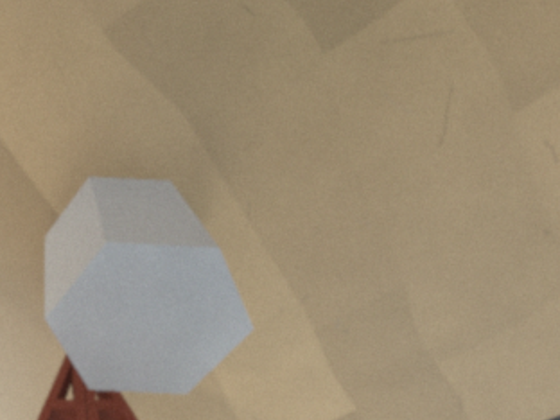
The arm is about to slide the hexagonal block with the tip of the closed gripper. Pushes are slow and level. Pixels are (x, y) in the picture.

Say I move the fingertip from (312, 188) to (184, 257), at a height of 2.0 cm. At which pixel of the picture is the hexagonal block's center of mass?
(133, 275)

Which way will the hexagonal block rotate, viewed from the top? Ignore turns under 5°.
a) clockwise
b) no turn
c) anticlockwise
b
